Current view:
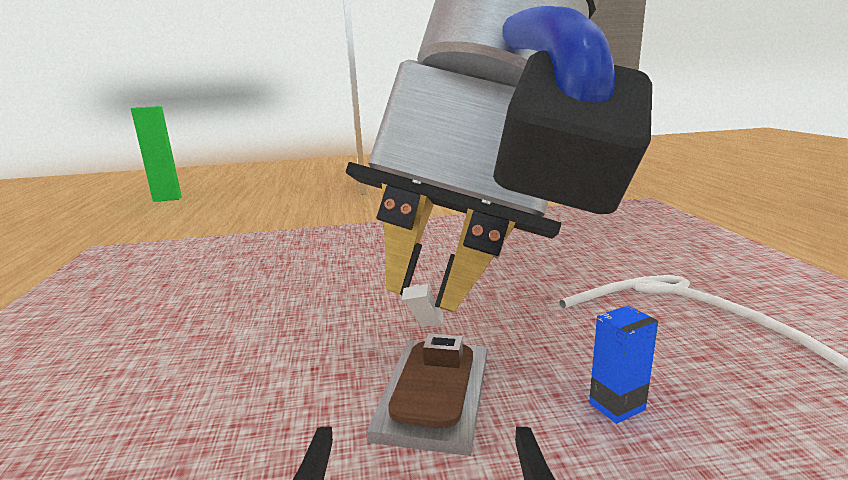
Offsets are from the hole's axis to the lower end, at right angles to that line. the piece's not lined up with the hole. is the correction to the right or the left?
to the right
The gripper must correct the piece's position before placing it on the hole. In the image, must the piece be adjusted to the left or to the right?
To the right
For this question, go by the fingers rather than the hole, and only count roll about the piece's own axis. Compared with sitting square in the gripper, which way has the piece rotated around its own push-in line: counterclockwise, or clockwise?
It has rotated counterclockwise, by 14 degrees.
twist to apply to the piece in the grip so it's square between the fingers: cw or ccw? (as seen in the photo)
cw
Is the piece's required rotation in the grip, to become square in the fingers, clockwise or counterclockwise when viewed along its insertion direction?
Clockwise
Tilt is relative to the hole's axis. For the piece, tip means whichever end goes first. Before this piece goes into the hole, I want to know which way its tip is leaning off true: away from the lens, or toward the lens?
Away from the lens
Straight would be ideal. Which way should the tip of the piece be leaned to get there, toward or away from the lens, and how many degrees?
Toward the lens, 23°
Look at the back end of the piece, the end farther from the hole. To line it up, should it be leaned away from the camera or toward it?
Away
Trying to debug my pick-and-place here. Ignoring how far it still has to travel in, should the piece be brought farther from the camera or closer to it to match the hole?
Closer
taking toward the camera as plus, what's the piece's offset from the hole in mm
-5.2 mm
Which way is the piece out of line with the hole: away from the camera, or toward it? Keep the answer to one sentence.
It is out of line away from the camera.
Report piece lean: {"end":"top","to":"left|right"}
{"end":"top","to":"left"}
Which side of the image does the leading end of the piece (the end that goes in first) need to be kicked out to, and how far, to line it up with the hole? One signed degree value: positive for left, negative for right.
20°
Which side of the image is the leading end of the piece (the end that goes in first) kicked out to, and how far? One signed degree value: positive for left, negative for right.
-20°
